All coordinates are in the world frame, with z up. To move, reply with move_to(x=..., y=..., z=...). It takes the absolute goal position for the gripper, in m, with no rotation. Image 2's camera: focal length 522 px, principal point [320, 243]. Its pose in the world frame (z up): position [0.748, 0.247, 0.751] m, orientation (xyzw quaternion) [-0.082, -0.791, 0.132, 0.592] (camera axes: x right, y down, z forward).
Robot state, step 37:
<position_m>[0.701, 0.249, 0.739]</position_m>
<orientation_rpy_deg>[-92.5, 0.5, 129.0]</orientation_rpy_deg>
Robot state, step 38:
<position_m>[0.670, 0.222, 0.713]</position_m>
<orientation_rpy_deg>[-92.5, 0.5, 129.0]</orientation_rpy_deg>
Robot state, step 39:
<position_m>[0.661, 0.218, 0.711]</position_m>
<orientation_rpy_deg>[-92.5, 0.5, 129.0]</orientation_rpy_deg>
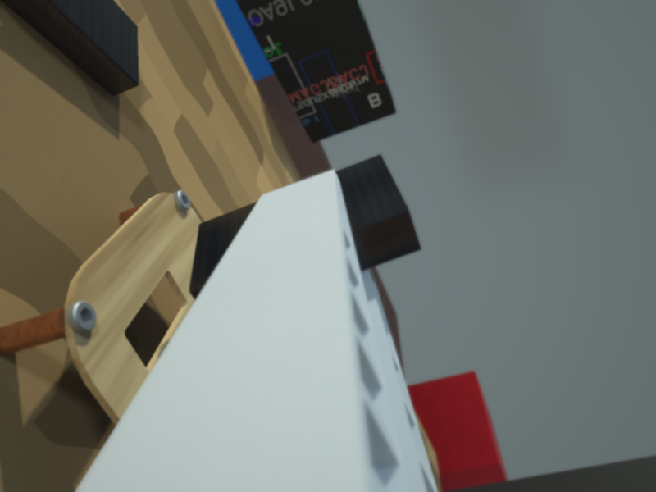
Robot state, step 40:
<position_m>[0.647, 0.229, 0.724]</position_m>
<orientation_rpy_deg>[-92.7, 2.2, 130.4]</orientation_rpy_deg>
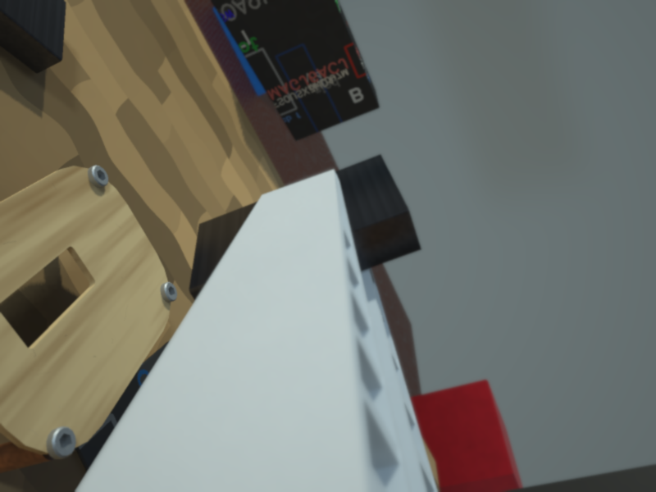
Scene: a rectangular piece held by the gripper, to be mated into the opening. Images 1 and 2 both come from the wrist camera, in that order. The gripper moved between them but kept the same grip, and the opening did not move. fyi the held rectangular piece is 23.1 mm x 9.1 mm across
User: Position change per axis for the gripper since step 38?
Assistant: [-0.023, 0.007, 0.011]

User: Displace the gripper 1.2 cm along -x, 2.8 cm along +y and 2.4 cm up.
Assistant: move_to(x=0.635, y=0.257, z=0.748)
